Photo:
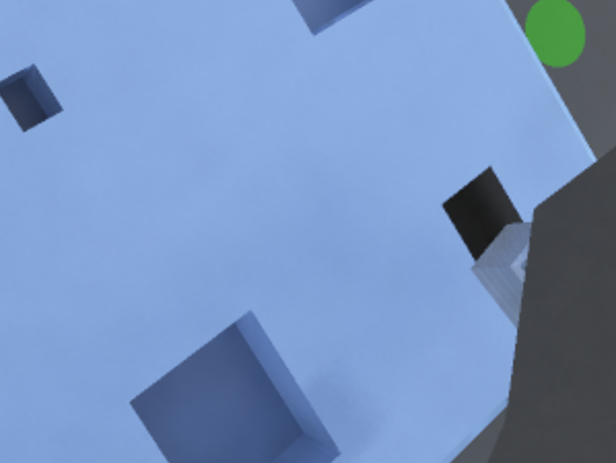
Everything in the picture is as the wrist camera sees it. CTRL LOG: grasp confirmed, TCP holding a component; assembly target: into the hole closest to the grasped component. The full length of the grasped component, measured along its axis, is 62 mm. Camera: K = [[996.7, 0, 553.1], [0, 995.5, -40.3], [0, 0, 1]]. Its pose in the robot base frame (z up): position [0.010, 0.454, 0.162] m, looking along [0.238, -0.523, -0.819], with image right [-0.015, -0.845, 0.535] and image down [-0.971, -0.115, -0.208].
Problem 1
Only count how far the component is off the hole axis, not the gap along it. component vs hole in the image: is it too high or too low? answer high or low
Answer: low
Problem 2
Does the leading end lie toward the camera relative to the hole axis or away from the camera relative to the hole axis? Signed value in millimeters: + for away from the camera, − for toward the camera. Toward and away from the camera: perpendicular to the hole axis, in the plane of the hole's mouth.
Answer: -2.2
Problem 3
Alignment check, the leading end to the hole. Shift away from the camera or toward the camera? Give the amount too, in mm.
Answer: away, 2.2 mm
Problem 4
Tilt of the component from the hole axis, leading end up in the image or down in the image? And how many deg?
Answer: down, 4 deg
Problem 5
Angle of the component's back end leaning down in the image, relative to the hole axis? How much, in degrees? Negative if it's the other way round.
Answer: -4
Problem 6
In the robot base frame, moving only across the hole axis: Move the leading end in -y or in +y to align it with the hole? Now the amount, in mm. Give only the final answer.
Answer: -y, 2.8 mm
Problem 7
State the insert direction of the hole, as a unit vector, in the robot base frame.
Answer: [0.00, 0.00, -1.00]
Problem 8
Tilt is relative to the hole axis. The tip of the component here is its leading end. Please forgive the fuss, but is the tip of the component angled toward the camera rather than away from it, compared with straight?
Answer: Yes
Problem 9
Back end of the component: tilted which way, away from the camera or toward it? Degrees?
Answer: Away from the camera, 5°
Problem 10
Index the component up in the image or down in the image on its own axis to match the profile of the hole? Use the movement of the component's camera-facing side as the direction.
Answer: up
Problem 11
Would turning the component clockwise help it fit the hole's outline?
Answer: Yes.
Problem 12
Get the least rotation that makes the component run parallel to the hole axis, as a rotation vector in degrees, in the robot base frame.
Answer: [-6, -4, 0]
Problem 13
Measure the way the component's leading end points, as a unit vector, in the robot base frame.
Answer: [-0.07, 0.10, -0.99]
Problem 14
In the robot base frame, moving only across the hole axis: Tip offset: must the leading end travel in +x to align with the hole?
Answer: yes
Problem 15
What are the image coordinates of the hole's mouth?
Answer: (488, 222)
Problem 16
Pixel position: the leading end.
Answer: (511, 278)
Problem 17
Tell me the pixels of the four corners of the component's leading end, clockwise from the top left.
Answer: (505, 227), (550, 287), (518, 331), (470, 269)
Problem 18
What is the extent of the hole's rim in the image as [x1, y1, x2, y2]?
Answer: [441, 165, 533, 280]
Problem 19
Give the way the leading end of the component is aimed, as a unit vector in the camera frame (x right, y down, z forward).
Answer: [-0.61, 0.26, 0.75]
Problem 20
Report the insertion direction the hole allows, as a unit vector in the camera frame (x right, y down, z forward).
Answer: [-0.53, 0.21, 0.82]
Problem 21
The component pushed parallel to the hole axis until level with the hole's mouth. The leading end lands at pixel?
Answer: (470, 274)
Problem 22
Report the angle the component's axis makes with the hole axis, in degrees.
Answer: 7 deg
